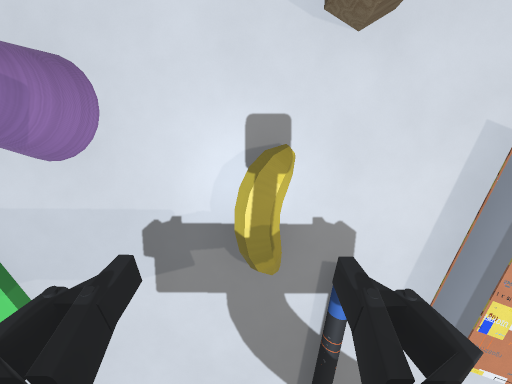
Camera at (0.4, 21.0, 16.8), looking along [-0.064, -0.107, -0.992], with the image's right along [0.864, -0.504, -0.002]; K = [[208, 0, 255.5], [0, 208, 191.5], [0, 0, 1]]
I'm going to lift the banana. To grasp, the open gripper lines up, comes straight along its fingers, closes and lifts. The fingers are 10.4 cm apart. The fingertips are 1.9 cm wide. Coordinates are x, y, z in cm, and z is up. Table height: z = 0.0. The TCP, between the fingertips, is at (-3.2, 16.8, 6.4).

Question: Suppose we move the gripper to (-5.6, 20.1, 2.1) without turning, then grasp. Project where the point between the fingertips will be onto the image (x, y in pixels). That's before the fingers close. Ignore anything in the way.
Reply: (191, 217)

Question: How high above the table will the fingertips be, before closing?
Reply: 2.1 cm

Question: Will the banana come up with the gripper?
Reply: No
